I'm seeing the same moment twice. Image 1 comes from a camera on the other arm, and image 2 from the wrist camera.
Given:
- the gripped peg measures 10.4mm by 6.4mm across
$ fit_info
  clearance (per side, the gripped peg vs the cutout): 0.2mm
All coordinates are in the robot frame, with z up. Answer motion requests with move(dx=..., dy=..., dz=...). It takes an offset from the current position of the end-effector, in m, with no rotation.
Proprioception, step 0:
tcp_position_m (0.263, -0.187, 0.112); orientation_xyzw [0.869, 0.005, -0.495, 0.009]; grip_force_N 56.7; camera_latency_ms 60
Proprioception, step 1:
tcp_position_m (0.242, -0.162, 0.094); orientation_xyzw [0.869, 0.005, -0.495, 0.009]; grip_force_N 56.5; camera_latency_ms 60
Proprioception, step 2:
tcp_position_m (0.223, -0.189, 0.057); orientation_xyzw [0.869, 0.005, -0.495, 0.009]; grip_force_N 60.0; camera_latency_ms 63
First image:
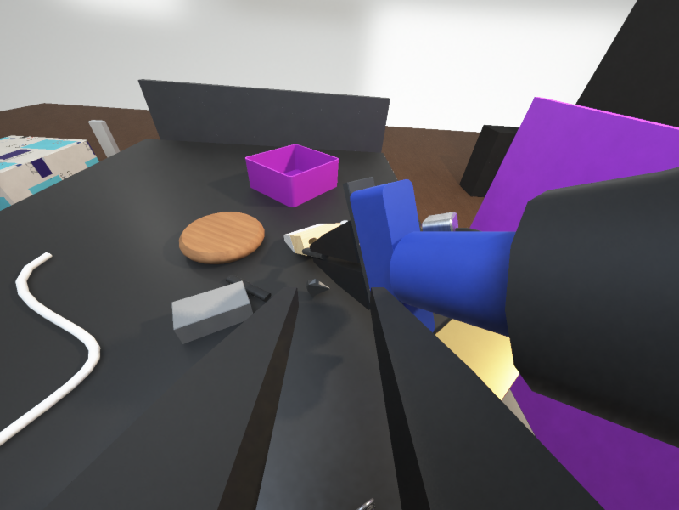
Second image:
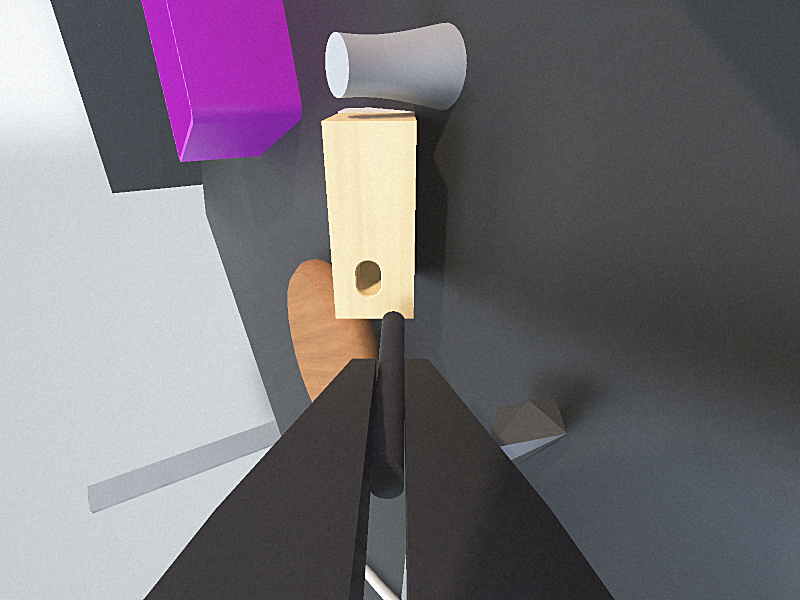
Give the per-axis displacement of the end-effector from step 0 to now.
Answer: (-0.040, -0.002, -0.055)
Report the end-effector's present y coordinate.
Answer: -0.189
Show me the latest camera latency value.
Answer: 63 ms
